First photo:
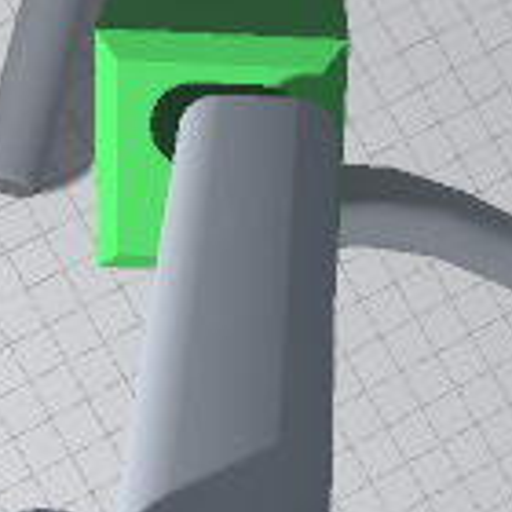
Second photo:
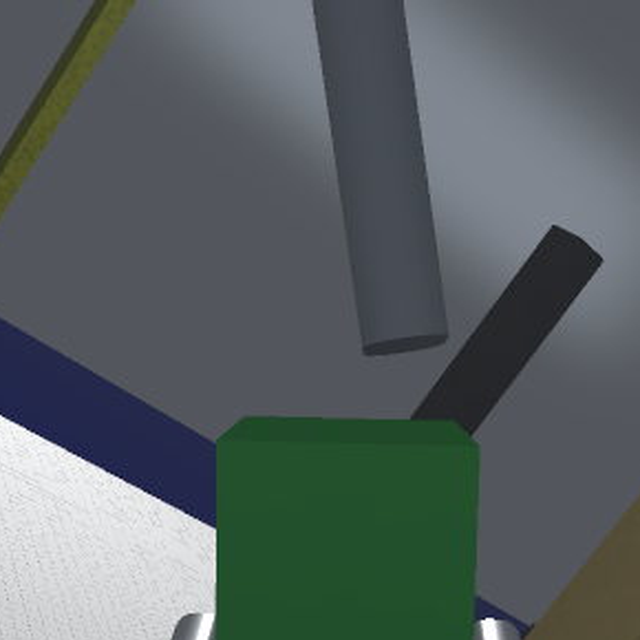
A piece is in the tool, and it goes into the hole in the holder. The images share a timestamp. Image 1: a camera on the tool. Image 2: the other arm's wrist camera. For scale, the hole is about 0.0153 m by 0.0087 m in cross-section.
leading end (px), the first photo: [258, 137]
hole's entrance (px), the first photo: [228, 127]
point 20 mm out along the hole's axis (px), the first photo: [221, 195]
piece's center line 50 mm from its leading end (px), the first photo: [229, 452]
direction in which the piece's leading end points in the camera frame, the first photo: [0.01, -0.61, 0.79]
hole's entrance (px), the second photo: [388, 421]
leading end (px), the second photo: [404, 345]
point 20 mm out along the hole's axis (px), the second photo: [393, 217]
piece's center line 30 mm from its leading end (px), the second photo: [360, 28]
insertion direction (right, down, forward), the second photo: [-0.02, 0.99, 0.13]
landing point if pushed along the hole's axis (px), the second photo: [402, 420]
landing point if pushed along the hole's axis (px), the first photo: [259, 114]
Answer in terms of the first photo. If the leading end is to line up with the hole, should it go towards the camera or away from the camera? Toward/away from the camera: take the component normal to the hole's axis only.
away
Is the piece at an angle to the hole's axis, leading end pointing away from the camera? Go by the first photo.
no
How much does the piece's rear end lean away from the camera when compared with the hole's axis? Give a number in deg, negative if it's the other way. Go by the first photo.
10
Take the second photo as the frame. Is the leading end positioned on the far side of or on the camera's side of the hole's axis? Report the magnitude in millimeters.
camera's side, 2.9 mm
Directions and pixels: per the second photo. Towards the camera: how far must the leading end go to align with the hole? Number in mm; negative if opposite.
-2.9
